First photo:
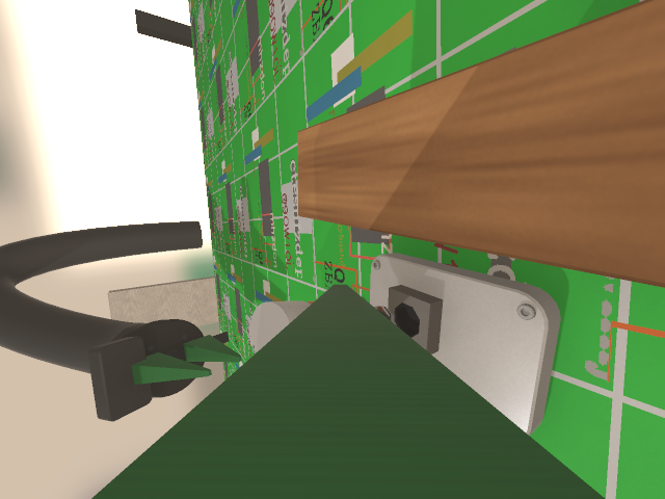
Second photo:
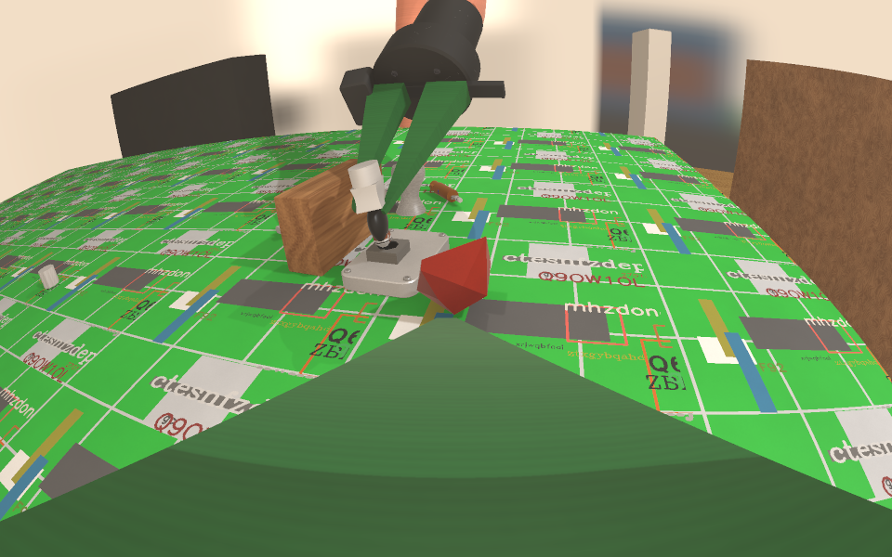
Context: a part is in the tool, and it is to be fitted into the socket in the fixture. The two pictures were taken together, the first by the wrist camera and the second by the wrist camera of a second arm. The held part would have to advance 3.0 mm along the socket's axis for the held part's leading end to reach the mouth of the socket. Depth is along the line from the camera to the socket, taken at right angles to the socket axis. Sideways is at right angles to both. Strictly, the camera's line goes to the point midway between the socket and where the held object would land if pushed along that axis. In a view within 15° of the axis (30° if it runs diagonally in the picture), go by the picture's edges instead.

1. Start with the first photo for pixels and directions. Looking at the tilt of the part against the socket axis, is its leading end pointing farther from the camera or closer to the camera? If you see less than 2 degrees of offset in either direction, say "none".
Farther
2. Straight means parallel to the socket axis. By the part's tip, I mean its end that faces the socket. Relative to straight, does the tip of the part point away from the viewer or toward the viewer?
away
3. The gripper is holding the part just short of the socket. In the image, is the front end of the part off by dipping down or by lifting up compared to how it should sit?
down
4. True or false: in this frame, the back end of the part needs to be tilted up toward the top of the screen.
False
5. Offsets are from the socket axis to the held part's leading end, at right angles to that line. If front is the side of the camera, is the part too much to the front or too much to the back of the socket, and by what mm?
Too much to the back, 7.1 mm.
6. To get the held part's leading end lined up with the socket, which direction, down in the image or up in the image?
Down
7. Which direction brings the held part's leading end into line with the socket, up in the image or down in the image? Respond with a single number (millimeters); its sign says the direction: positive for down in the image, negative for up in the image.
+2.9
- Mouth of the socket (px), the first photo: (406, 320)
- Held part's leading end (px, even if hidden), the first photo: (387, 318)
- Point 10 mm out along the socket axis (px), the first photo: (388, 326)
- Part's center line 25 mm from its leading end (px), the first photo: (340, 323)
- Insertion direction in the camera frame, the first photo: [0.83, -0.10, 0.55]
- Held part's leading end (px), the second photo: (384, 245)
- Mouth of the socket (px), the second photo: (387, 245)
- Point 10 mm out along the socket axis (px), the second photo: (386, 230)
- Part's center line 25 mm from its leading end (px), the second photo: (374, 208)
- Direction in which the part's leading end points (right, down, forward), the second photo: [0.21, 0.89, 0.41]
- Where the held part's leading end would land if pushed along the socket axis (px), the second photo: (385, 250)
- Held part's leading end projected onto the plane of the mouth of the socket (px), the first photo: (392, 317)
